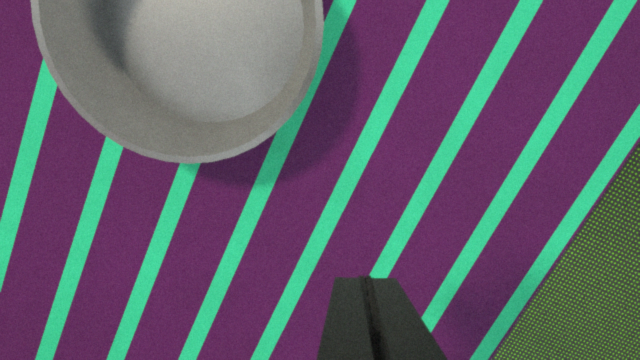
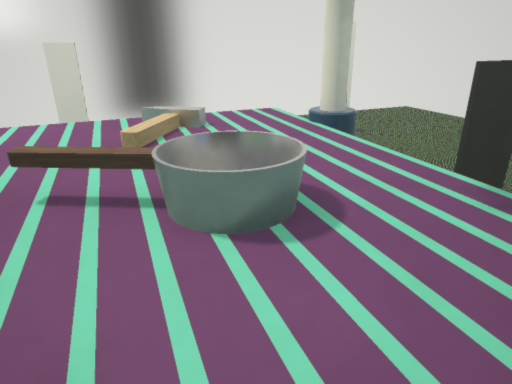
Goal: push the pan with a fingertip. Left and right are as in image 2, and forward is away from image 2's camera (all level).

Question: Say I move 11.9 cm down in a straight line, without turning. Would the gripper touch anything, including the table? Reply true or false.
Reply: false
